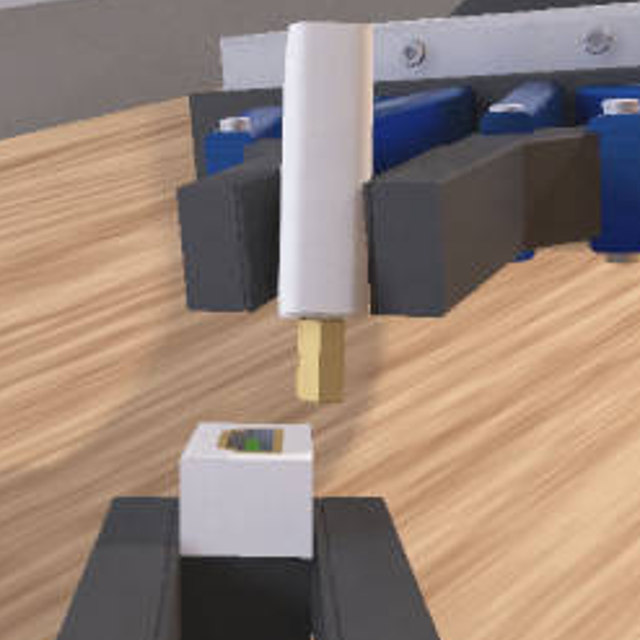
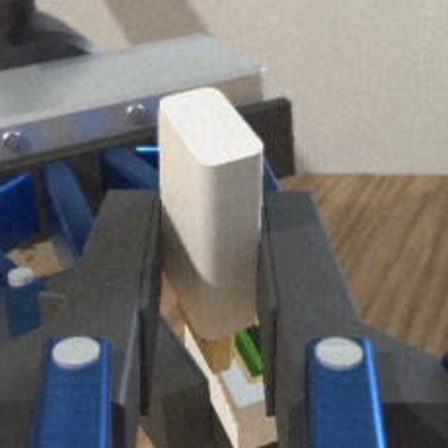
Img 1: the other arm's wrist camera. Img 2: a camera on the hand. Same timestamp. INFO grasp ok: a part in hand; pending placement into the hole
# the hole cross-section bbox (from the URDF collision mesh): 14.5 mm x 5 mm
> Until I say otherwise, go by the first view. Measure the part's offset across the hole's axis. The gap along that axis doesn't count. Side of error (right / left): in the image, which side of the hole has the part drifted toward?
Right
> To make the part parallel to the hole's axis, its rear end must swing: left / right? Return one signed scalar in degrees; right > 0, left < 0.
-1
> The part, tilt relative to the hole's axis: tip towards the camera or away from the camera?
towards
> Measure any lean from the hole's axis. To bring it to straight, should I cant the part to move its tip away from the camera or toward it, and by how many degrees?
Tip away from the camera, 4°
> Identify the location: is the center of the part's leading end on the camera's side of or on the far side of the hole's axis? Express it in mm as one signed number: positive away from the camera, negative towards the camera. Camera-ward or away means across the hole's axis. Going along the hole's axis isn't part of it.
1.1
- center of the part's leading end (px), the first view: [318, 398]
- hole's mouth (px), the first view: [251, 439]
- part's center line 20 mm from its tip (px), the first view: [323, 220]
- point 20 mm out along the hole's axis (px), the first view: [252, 260]
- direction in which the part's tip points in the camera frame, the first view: [-0.03, 1.00, -0.02]
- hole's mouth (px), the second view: [248, 340]
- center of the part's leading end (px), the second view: [207, 336]
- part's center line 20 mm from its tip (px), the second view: [208, 239]
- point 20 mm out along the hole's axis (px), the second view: [250, 241]
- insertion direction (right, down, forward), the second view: [0.00, 0.90, 0.43]
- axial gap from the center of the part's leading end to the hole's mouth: 4.5 mm
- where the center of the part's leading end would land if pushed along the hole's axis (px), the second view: [207, 358]
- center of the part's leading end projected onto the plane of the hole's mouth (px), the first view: [317, 439]
